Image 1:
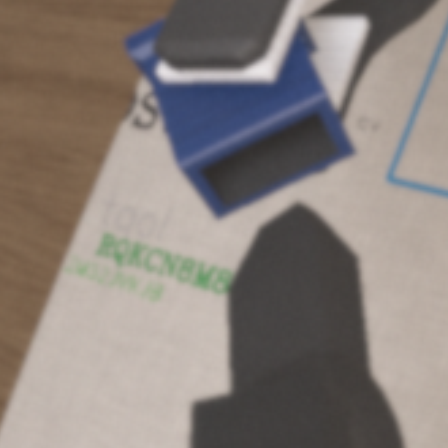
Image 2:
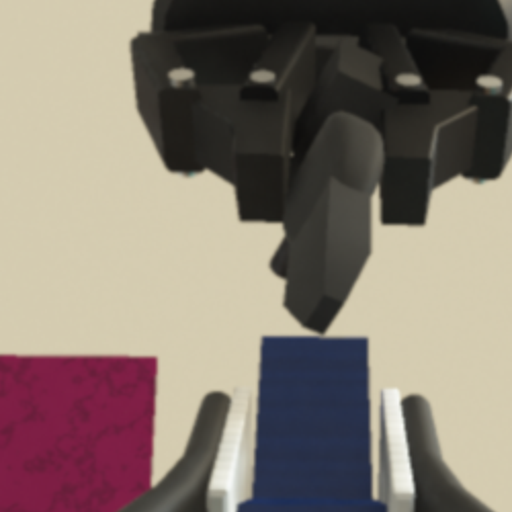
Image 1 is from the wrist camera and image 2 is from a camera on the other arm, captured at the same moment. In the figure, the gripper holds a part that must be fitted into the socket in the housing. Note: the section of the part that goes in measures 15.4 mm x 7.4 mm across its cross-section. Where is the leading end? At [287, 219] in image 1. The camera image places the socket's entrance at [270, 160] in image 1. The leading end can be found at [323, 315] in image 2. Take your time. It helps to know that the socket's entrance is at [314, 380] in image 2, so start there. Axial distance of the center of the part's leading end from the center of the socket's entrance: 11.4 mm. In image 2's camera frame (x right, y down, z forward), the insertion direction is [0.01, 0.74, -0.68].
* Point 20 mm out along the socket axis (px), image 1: [315, 273]
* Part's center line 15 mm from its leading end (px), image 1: [294, 318]
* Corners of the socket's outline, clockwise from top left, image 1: [197, 169], [318, 110], [340, 153], [225, 208]
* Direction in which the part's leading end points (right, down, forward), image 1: [-0.07, -0.89, 0.46]
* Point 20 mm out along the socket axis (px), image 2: [315, 267]
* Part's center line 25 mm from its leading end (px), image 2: [330, 218]
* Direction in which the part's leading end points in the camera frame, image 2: [-0.02, 0.56, -0.83]
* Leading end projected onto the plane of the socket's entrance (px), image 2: [323, 383]
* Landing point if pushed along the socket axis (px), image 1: [263, 156]
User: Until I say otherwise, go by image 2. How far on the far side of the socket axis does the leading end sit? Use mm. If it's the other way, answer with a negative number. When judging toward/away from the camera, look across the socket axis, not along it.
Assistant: 1
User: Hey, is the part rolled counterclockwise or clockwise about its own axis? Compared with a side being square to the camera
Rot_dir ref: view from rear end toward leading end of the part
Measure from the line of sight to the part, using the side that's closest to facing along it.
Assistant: Counterclockwise
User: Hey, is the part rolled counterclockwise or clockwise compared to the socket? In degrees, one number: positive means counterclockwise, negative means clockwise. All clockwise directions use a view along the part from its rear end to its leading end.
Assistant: 25
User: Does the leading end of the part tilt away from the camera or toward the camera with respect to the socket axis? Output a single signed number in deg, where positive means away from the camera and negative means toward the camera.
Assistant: -13
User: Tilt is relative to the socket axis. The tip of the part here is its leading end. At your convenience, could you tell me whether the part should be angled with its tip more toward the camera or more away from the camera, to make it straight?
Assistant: Away
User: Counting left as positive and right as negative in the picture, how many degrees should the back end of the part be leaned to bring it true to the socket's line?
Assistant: 2°
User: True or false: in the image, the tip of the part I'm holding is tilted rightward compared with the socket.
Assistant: False
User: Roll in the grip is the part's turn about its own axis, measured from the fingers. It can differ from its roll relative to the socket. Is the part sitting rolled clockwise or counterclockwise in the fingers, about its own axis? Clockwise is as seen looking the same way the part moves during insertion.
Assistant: Counterclockwise
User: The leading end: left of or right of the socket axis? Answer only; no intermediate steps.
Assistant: Right
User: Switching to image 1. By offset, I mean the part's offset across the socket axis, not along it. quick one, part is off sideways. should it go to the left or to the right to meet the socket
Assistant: to the right
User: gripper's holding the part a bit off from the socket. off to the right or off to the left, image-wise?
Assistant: to the left
